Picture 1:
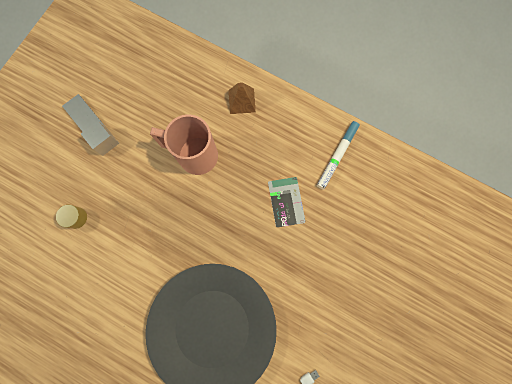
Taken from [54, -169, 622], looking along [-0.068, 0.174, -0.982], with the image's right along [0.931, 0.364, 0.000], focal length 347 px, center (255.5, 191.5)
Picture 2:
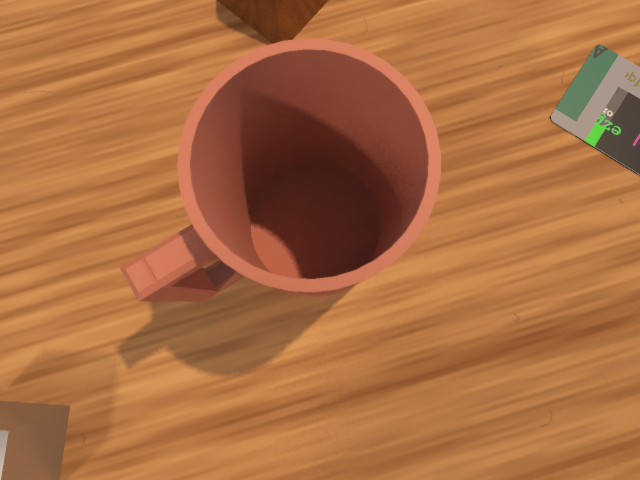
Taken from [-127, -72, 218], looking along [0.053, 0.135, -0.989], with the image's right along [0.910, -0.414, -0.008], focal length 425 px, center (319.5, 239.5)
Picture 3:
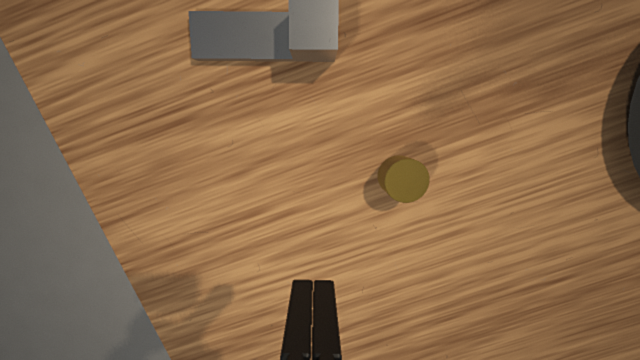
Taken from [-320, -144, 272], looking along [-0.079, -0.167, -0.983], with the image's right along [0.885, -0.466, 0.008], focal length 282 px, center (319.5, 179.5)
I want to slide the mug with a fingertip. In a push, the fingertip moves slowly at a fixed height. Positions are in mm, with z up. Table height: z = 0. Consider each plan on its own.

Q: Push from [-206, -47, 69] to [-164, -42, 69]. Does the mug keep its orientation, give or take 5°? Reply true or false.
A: true

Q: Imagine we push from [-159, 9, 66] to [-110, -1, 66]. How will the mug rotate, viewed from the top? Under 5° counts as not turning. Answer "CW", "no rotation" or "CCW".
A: CW
